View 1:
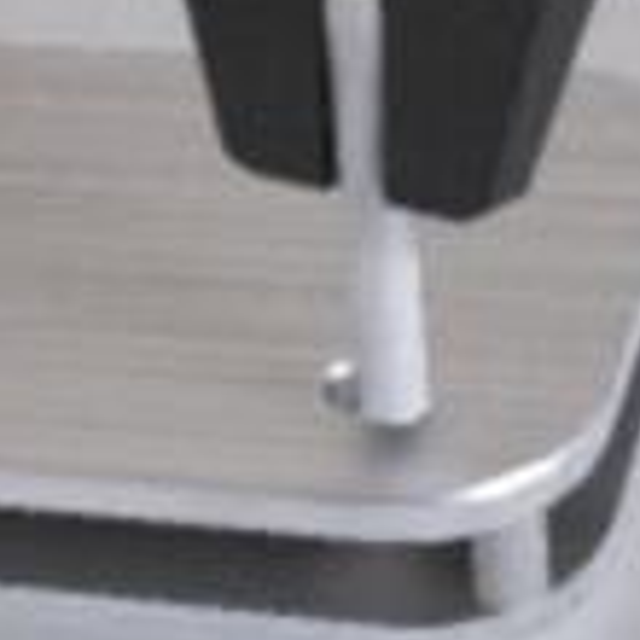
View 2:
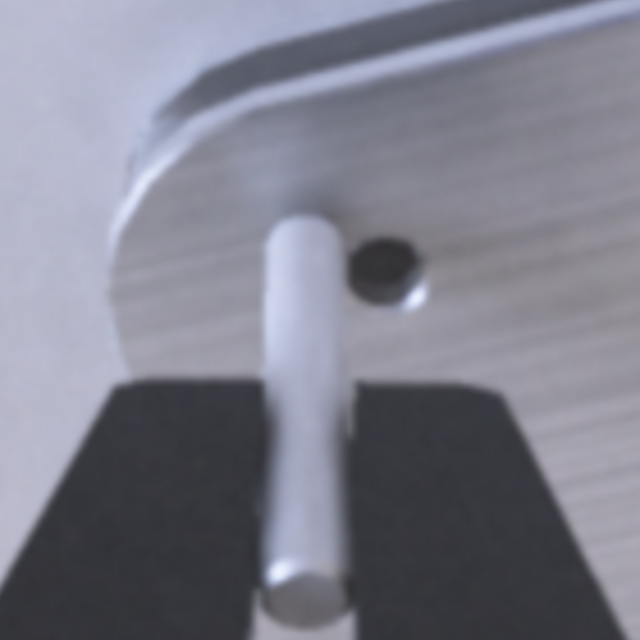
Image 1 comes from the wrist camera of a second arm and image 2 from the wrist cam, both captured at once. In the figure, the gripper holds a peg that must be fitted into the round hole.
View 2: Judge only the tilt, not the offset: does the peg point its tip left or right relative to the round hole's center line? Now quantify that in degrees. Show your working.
Tip at (305, 244)
20 mm back along its center line: (306, 462)
If it were straight, that would be at (298, 430)
The difference has a component of 7.6 px right
At about 20.53 px/mm, that's 7.6 / 20.53 = 0.4 mm
Its tail end leans asin(0.4 / 20) = 1° that way, so its tip points left
Answer: Left, 1°
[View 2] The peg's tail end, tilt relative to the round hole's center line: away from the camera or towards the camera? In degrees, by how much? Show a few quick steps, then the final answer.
If it were straight, the peg would be seen about 27° from end-on
It's seen about 32° from end-on
Its tail end leans 32 - 27 = 5° away from the camera, so its tip points towards the camera
Answer: Away, 5°
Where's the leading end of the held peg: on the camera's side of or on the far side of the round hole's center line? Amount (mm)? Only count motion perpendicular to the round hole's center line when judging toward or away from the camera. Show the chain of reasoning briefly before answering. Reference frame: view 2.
View 2: tip at (305, 244), round hole at (383, 276)
View 1: tip at (393, 411), round hole at (355, 385)
Let g be the gap along the axis, d the offset away from view 2's camera, and s the offset to the right in view 2
s ≈ -4.6 mm
In view 2 it looks -2.1 mm out along the axis: 0.47 g + 0.88 d + 0.04 s = -2.1
In view 1 it looks -2.0 mm out along the axis: 0.82 g + 0.46 d + 0.33 s = -2.0
Solving: g = 0.9 mm, d = -2.7 mm
Answer: Camera's side, 2.7 mm
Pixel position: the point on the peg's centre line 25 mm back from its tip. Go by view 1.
(366, 52)
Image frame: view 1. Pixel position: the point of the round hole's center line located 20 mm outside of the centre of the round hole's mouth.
(321, 123)
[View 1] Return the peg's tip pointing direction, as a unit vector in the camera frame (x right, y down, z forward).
[0.06, 0.85, 0.52]
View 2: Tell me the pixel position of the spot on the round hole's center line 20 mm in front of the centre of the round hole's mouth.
(391, 464)
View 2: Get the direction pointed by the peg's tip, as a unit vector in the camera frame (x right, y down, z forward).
[-0.03, -0.53, 0.85]
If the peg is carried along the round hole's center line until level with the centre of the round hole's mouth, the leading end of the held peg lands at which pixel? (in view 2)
(306, 237)
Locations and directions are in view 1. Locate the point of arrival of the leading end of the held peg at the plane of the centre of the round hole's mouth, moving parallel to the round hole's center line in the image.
(394, 421)
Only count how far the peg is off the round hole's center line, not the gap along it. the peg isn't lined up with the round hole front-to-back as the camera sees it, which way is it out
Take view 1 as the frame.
forward, toward the camera
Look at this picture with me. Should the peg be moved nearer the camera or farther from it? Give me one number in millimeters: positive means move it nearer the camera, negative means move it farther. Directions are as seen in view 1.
-4.8 mm
